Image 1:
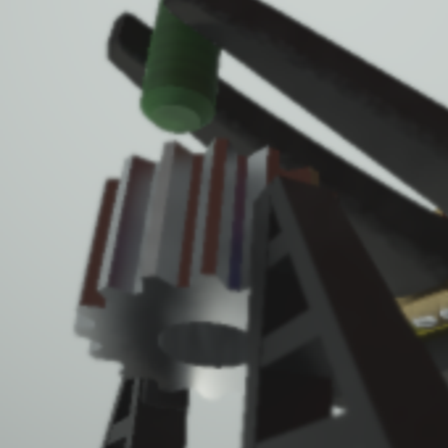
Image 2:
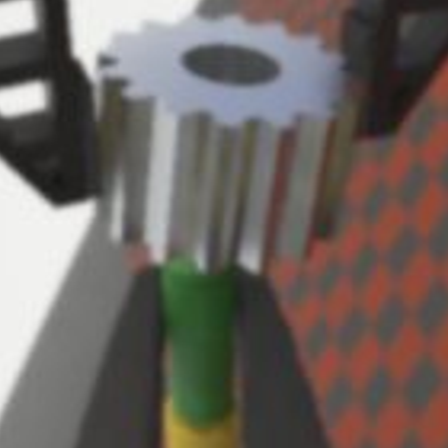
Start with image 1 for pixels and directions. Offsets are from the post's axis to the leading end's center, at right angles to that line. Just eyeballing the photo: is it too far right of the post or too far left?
It's too far right.
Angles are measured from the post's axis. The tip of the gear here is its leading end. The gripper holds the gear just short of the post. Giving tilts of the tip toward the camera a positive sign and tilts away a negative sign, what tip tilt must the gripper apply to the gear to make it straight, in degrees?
+9°
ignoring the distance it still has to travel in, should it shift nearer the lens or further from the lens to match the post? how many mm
nearer the lens, 3 mm
